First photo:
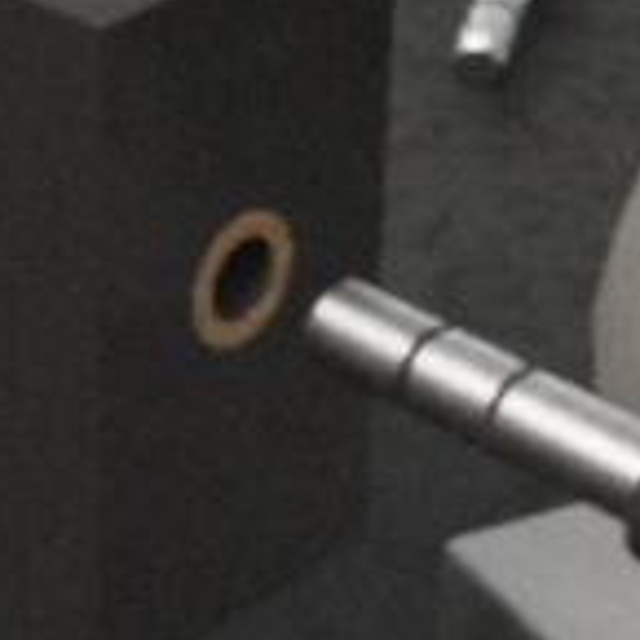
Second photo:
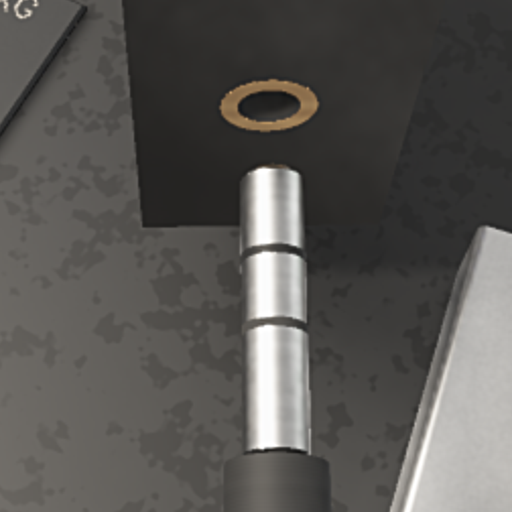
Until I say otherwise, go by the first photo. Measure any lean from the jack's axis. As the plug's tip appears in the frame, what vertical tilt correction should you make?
Tip tilted down
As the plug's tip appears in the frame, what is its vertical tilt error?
Tip tilted up
